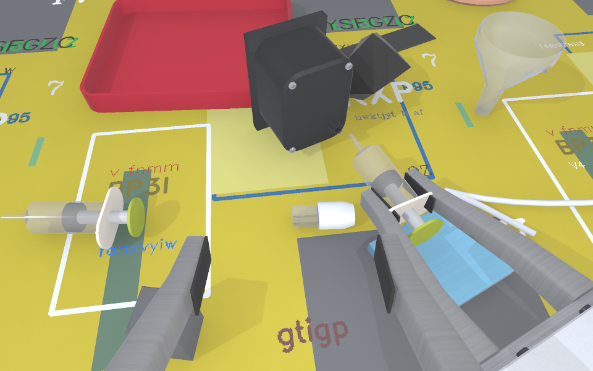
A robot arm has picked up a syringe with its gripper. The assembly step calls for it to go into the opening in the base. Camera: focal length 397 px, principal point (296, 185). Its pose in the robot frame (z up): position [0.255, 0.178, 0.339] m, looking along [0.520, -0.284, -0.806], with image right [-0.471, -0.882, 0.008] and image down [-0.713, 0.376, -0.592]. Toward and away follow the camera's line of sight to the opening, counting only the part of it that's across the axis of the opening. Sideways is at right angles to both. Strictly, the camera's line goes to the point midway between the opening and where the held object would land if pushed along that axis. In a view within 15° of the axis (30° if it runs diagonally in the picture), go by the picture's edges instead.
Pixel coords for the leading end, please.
(350, 135)
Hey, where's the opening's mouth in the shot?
(337, 130)
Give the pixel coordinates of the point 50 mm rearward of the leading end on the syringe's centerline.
(394, 194)
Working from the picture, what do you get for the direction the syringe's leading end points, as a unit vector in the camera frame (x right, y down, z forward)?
[-0.42, -0.73, 0.53]
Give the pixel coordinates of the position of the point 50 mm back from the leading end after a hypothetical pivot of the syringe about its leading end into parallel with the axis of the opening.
(398, 192)
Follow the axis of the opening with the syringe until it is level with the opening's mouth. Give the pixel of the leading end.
(341, 124)
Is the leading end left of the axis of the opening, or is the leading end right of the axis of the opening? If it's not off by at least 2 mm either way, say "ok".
right
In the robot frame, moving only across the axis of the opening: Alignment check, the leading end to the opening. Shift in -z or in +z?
-z
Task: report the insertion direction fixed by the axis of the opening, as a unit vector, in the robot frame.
[1.00, 0.00, 0.00]
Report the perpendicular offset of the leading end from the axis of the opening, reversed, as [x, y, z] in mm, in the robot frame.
[0.0, 2.6, -3.5]
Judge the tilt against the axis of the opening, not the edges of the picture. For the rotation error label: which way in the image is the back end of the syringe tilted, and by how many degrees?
Left, 3°
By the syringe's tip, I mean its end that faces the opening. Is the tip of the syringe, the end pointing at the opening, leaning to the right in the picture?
Yes
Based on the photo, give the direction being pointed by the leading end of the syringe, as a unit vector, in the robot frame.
[1.00, -0.05, 0.00]
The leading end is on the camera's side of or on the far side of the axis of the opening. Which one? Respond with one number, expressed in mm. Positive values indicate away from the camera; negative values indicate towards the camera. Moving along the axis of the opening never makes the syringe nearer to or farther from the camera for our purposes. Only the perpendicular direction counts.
-1.6
